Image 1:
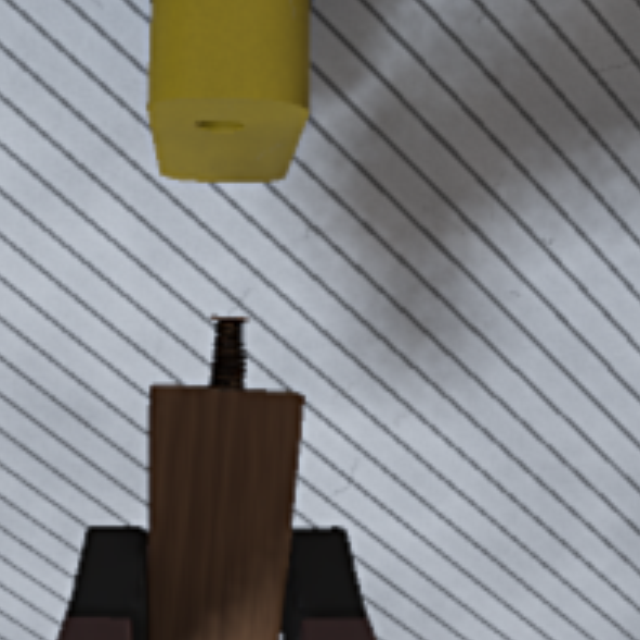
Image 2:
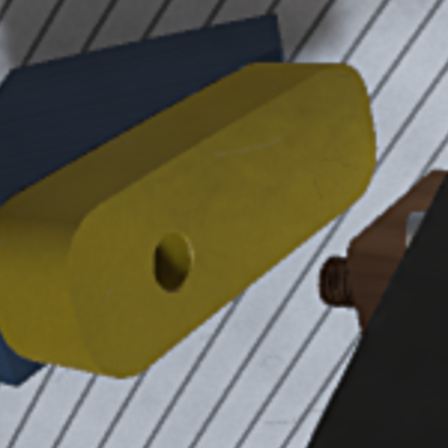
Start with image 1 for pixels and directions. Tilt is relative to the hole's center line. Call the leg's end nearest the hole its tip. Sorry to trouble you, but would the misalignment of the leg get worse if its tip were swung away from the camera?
No
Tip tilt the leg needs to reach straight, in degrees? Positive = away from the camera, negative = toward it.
+2.0°
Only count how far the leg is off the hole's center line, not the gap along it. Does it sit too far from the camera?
No.
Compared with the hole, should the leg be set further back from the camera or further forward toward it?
Further back
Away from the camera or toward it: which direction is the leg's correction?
Away from the camera.
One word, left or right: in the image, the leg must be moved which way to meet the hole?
left
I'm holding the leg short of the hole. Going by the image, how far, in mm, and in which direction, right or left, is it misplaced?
2.2 mm, right
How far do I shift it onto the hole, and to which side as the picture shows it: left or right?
2.2 mm to the left
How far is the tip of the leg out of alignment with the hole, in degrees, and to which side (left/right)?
1.9 degrees, right
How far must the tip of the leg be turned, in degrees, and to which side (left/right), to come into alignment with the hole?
1.9 degrees, left
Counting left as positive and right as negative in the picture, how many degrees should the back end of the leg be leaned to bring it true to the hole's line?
-1.9°
